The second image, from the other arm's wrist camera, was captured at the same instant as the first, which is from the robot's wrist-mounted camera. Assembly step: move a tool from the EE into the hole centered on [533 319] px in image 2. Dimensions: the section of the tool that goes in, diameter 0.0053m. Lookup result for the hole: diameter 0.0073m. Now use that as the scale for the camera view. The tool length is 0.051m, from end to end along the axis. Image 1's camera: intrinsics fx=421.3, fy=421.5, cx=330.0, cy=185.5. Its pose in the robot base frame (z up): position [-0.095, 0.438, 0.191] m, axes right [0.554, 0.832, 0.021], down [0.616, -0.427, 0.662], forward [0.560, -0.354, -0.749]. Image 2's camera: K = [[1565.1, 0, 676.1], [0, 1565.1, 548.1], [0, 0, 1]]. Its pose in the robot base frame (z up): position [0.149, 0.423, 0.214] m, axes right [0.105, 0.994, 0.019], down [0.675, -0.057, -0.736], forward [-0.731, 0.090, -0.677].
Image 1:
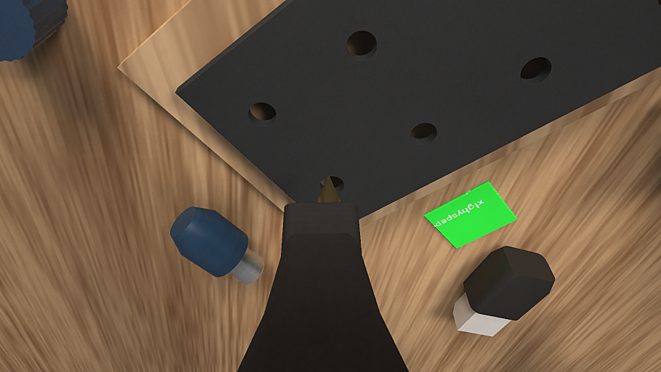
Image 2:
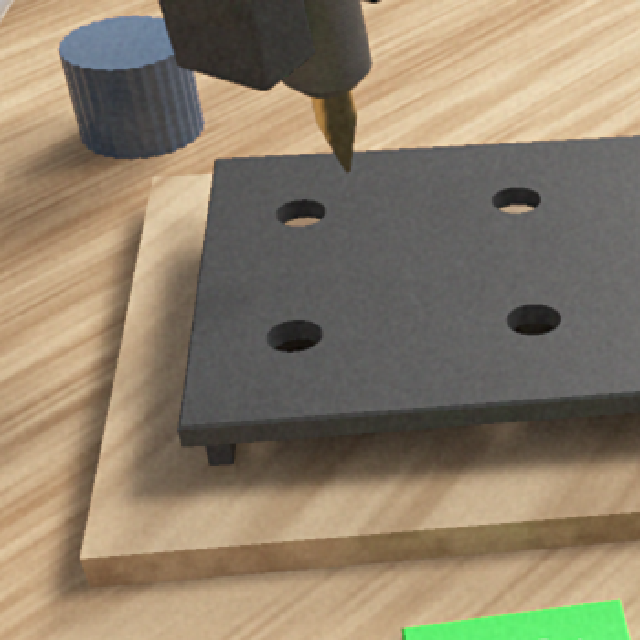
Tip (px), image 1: (328, 176)
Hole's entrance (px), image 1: (423, 134)
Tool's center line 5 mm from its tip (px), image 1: (328, 191)
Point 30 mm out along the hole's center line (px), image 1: (448, 211)
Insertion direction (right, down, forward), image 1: [-0.02, -0.66, 0.75]
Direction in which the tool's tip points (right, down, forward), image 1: [-0.02, -0.74, 0.68]
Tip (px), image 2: (347, 171)
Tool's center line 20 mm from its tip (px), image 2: (317, 30)
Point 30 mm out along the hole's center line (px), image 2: (522, 109)
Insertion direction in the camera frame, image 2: [-0.02, 0.74, 0.68]
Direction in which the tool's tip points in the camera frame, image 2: [0.03, 0.67, 0.74]
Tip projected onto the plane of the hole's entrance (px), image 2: (361, 272)
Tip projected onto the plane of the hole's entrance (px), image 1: (327, 140)
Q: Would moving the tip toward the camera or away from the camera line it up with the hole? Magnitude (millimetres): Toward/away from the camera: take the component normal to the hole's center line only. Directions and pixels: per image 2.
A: Toward, 14.4 mm
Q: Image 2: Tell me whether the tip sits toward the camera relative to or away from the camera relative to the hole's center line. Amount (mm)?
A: Away, 14.4 mm
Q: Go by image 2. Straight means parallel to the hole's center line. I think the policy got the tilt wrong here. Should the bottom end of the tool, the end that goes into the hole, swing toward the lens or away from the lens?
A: toward
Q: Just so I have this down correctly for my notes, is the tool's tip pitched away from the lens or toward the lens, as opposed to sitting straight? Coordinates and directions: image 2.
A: Away
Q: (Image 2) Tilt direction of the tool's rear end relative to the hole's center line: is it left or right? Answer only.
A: Left
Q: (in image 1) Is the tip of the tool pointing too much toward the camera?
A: Yes
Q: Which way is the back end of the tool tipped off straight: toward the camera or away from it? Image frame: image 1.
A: The back end is tipped away from the camera.
